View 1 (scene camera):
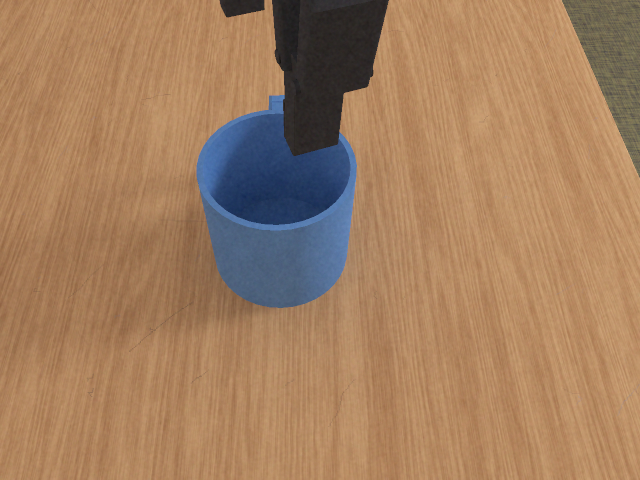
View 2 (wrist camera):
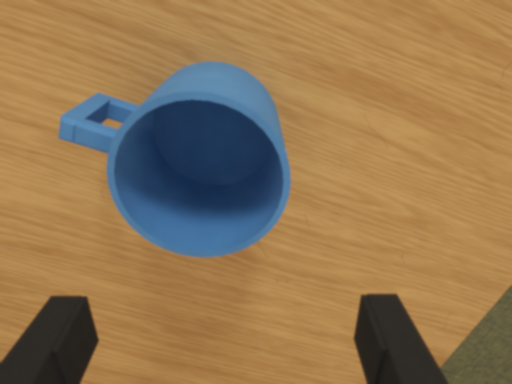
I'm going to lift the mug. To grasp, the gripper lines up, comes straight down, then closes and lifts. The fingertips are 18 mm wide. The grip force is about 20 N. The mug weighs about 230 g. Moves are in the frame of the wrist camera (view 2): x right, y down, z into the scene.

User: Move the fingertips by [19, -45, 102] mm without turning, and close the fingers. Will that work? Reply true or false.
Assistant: true

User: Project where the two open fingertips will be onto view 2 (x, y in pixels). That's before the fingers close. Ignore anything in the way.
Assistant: [204, 178] and [341, 177]

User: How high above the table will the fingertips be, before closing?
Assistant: 52 mm
